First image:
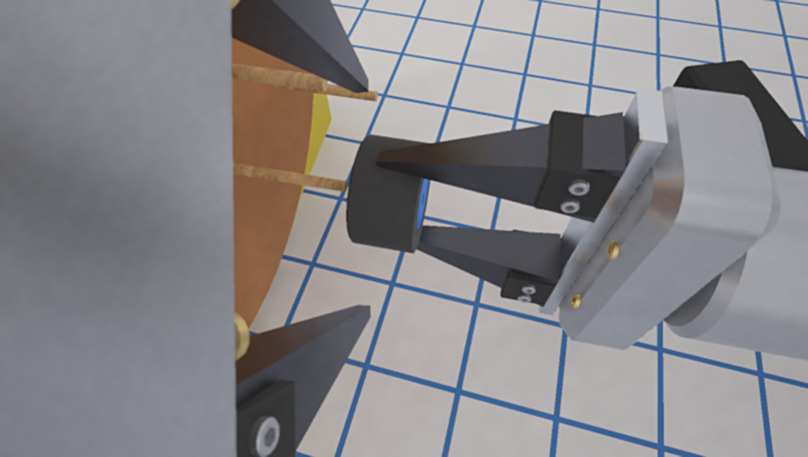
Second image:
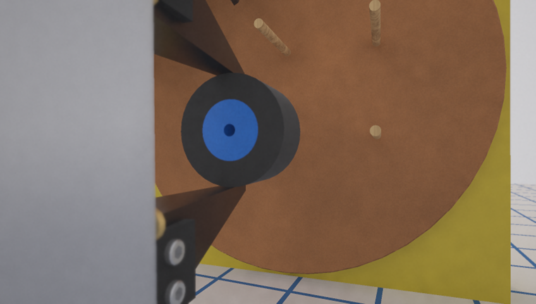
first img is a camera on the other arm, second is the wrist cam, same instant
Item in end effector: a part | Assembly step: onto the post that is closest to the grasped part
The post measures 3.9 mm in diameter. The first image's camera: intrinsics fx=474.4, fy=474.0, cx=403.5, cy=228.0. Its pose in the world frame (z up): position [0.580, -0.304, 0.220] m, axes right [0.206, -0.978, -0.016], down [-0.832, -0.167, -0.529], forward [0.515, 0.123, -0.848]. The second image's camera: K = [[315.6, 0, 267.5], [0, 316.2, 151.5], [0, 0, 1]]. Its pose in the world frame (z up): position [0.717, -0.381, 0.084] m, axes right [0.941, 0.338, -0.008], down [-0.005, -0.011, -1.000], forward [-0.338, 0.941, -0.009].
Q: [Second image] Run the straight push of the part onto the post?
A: Yes. It's lined up and straight, so push it straight on.
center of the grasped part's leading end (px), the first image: x=361, y=188
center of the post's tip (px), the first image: x=345, y=186
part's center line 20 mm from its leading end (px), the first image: x=419, y=198
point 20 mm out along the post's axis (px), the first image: x=403, y=195
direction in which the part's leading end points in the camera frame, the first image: [-0.98, -0.17, 0.12]
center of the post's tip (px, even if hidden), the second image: x=259, y=133
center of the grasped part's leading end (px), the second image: x=254, y=133
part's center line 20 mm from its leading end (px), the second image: x=231, y=130
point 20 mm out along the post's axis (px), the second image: x=238, y=131
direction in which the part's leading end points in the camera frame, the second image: [0.34, -0.01, 0.94]
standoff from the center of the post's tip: 5.4 mm
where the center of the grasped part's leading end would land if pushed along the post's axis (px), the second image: x=259, y=133
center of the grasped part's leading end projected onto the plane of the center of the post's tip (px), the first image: x=345, y=186
